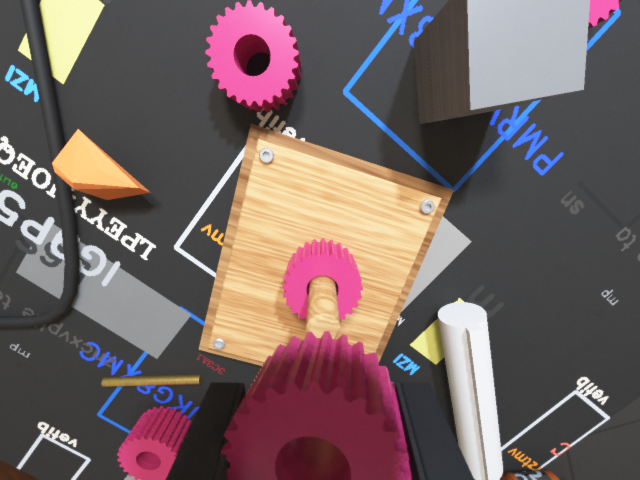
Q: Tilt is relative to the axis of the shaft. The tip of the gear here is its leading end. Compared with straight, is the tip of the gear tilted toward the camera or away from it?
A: The tip is tilted 9.2° away from the camera.
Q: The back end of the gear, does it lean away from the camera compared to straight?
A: No
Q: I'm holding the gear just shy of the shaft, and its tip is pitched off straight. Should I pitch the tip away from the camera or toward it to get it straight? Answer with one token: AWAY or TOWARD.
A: TOWARD
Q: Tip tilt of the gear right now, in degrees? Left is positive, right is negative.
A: -6.8°
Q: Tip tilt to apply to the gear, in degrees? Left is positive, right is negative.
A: +6.8°
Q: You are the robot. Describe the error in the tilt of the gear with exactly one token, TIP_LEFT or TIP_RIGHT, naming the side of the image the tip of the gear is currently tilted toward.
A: TIP_RIGHT
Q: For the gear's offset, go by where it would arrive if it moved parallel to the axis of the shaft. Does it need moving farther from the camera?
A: No.
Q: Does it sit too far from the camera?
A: Yes.
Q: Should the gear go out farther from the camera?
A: No
